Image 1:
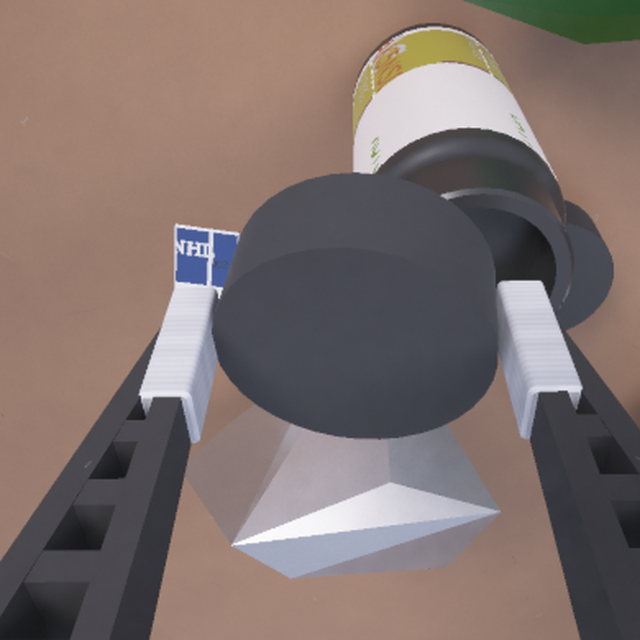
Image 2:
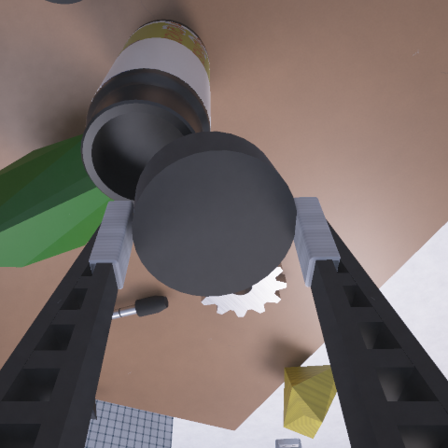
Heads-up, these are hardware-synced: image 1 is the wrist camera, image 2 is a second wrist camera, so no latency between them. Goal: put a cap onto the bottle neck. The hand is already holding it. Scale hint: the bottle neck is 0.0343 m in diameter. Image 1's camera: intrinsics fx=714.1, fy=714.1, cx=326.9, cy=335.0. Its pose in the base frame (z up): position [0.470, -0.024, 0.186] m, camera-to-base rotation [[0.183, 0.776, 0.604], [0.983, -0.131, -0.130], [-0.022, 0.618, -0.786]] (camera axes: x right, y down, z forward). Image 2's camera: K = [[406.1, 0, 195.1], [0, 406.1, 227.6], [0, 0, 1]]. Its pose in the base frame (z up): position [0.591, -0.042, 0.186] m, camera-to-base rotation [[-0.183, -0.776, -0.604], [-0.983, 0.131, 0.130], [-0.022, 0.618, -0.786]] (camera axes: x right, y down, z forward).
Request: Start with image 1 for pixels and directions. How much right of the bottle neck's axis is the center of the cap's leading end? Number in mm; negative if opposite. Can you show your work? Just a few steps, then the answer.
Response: Leading end at [362, 280], bottle neck at [471, 282]
Gap along the axis ≈ 10.3 mm
Pushed straight on, it lands at [361, 245]
Its miss has a component of 103.1 px left
Scale that way ≈ 6.08 px/mm
Offset = 103.1 / 6.08 = 17.0 mm
=> -17.0
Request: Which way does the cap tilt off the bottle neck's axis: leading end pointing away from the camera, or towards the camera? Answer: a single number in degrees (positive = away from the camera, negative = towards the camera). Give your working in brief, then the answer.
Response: If it were straight, the cap would be seen about 34° from end-on
It's seen about 43° from end-on
Its rear end leans 43 - 34 = 9° away from the camera, so its leading end points towards the camera
=> -9
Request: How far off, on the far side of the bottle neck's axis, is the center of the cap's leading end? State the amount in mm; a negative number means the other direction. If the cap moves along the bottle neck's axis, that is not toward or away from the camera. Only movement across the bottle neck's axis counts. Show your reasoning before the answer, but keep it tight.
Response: Image 1: leading end at [362, 280], bottle neck at [471, 282]
Image 2: leading end at [208, 202], bottle neck at [141, 160]
Let g be the gap along the axis, d the offset away from image 1's camera, and s the offset to the right in image 1
s ≈ -16.9 mm
In image 1 it looks -4.3 mm out along the axis: 0.58 g + 0.81 d + 0.1 s = -4.3
In image 2 it looks 6.1 mm out along the axis: 0.5 g - 0.76 d + 0.41 s = 6.1
Solving: g = 10.1 mm, d = -10.5 mm
=> -10.5
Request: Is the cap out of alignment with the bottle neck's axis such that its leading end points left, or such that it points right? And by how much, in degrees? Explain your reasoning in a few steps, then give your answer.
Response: Leading end at [362, 280]
10 mm back along its center line: [356, 328]
If it were straight, that would be at [364, 320]
The difference has a component of 9.6 px left
At about 7.03 px/mm, that's 9.6 / 7.03 = 1.4 mm
Its rear end leans asin(1.4 / 10) = 8° that way, so its leading end points right
=> 8 deg right
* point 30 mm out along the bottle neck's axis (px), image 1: [501, 406]
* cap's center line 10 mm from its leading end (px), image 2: [212, 219]
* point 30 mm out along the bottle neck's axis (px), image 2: [124, 226]
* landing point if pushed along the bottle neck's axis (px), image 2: [208, 182]
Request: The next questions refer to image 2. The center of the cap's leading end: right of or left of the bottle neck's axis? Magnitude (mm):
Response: 19.4 mm right
